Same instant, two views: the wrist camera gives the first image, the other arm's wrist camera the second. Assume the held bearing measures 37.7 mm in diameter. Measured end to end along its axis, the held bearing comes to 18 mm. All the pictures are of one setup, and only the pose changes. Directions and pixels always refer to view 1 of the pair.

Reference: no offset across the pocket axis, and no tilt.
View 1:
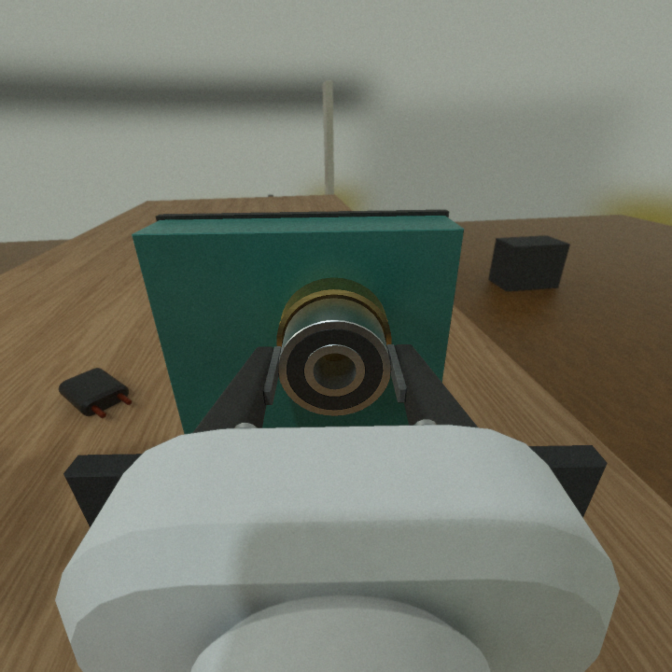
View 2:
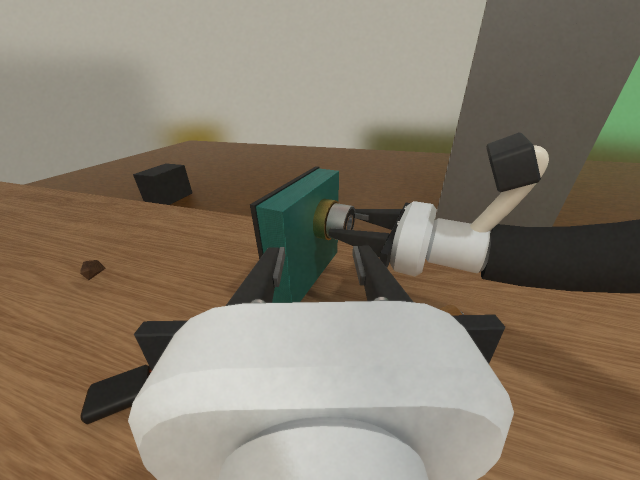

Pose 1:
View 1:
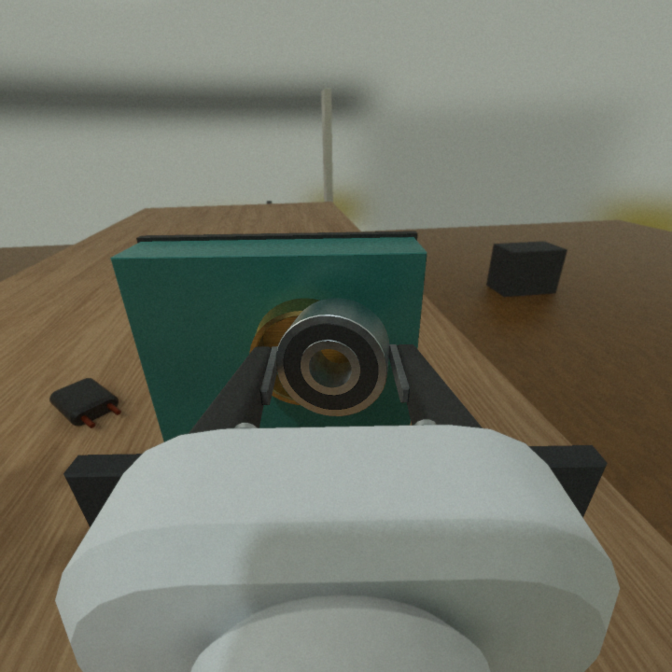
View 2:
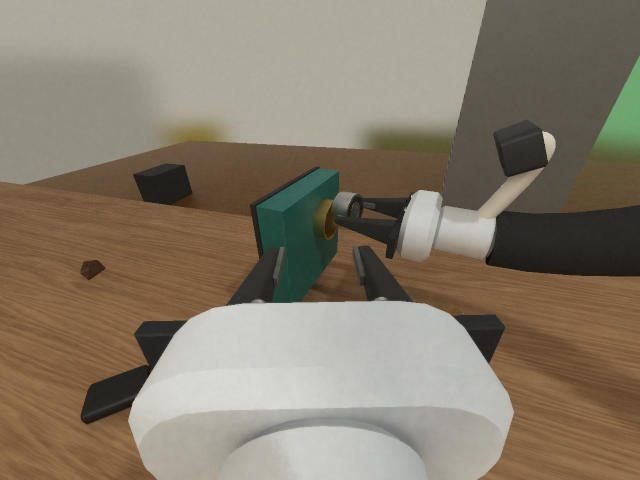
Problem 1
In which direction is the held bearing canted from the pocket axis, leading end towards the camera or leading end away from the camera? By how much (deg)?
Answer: 3.8 deg away

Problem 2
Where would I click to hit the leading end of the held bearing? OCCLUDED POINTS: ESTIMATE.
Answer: (338,346)

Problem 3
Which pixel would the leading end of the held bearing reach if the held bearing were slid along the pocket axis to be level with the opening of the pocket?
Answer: (338,341)

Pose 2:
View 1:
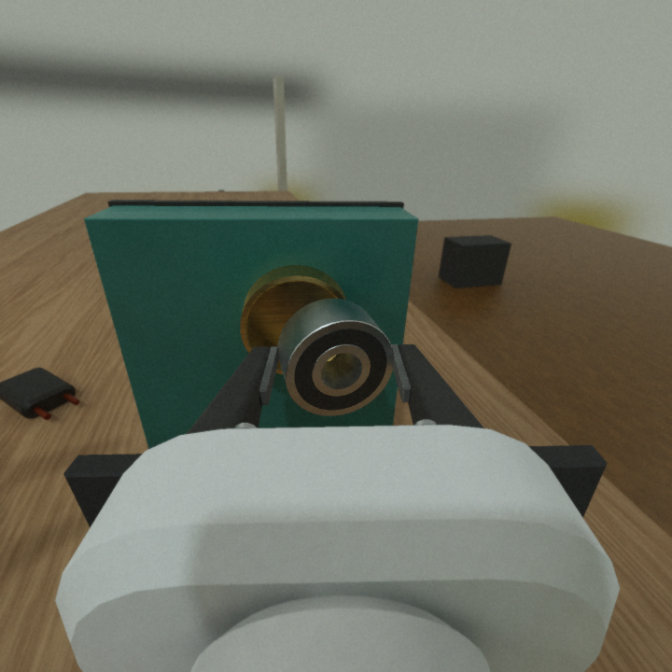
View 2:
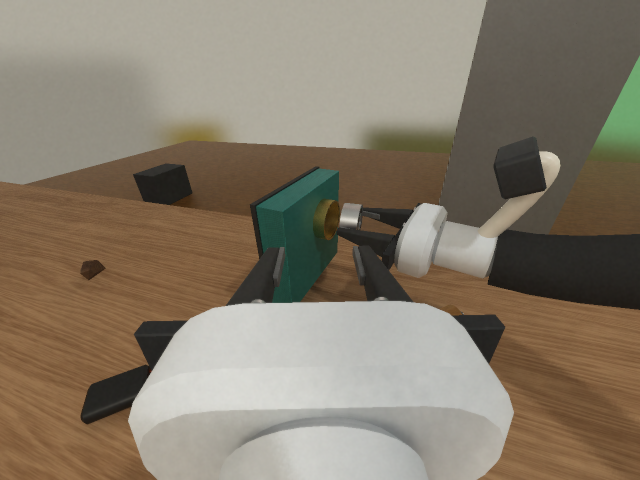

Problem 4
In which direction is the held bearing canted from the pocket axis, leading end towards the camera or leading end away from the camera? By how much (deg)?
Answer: 1.4 deg towards

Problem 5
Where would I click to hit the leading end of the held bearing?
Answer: (328,345)

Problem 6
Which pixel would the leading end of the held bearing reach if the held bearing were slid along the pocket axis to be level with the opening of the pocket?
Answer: (325,334)

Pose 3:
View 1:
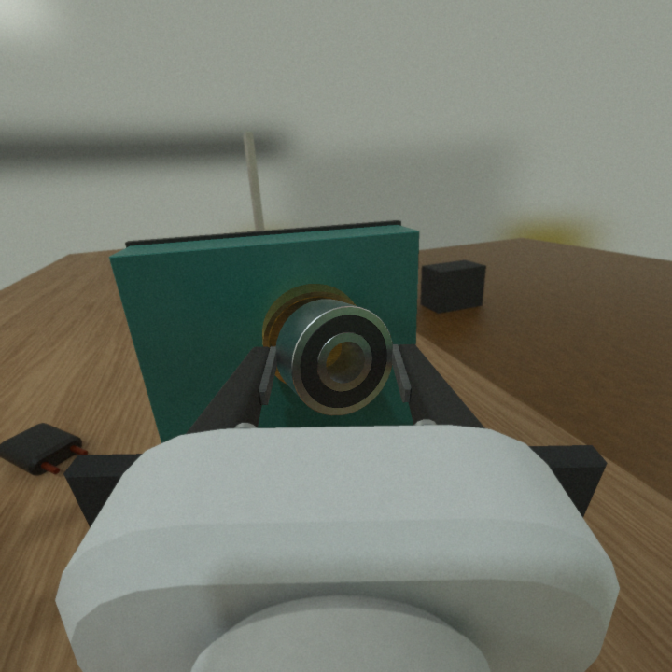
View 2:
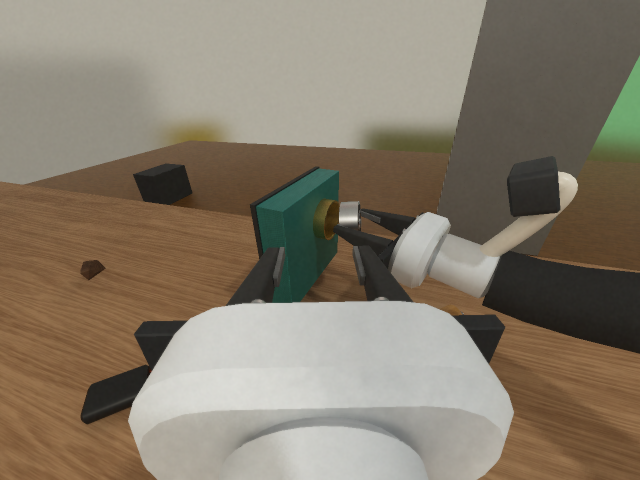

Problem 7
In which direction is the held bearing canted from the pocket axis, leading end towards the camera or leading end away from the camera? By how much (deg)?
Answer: 2.7 deg away

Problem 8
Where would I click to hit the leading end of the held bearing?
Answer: (324,349)

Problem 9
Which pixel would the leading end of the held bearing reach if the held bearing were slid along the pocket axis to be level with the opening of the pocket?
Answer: (319,338)

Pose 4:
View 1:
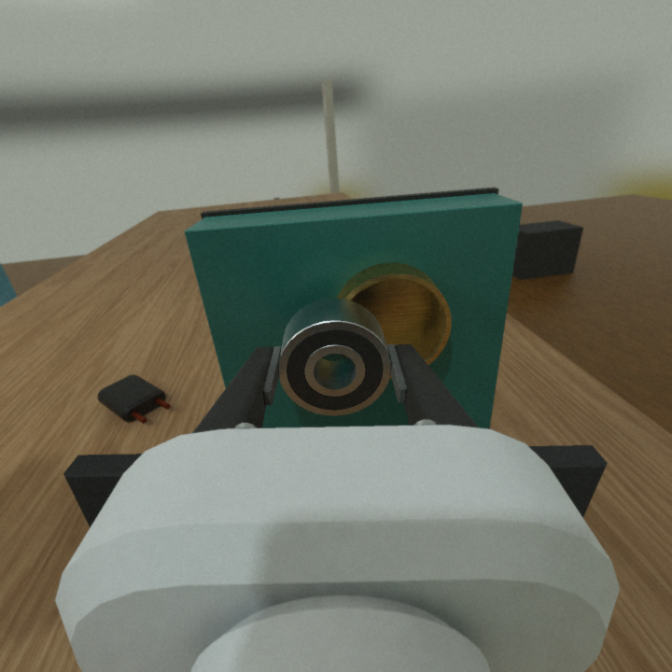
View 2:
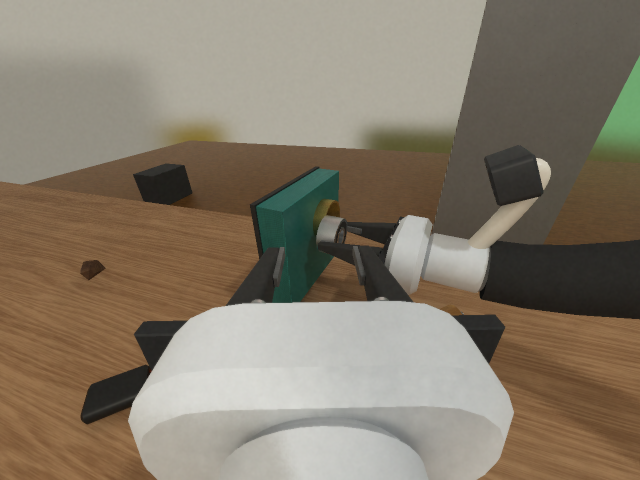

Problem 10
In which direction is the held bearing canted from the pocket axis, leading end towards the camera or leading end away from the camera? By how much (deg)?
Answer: 0.5 deg towards

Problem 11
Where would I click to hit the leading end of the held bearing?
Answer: (333,344)

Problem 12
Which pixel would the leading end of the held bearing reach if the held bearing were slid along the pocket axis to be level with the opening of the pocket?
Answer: (333,344)

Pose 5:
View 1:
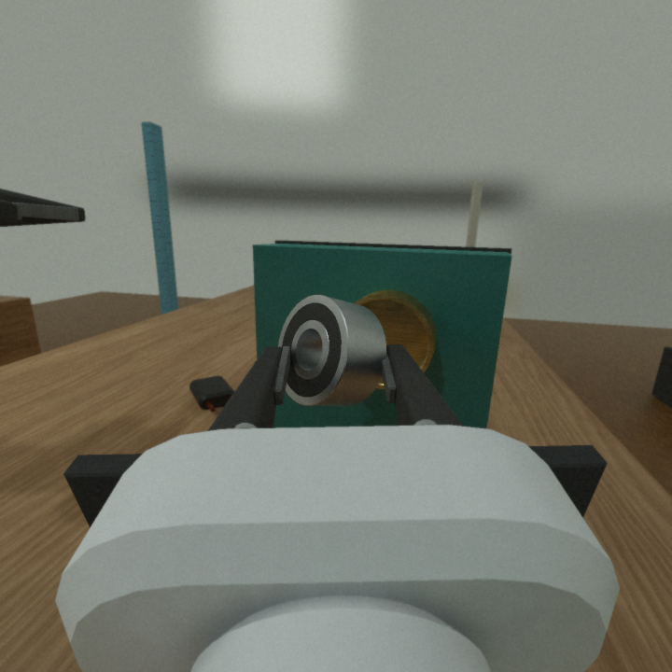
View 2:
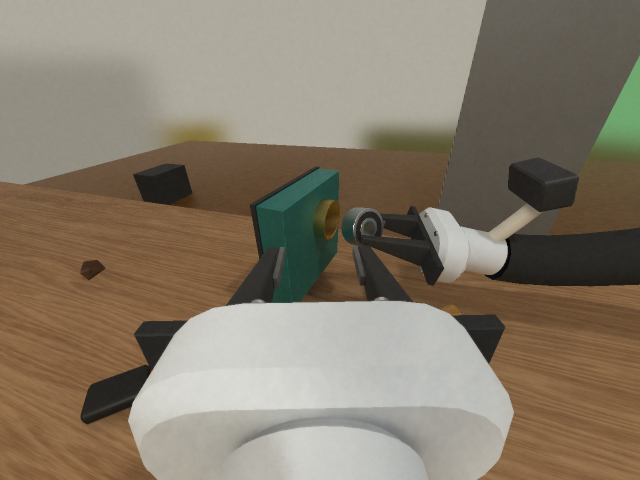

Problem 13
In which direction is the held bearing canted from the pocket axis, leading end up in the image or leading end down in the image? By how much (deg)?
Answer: 17.5 deg down

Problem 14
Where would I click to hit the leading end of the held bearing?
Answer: (346,354)

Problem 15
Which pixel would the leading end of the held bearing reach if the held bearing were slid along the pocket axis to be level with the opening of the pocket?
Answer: (367,335)
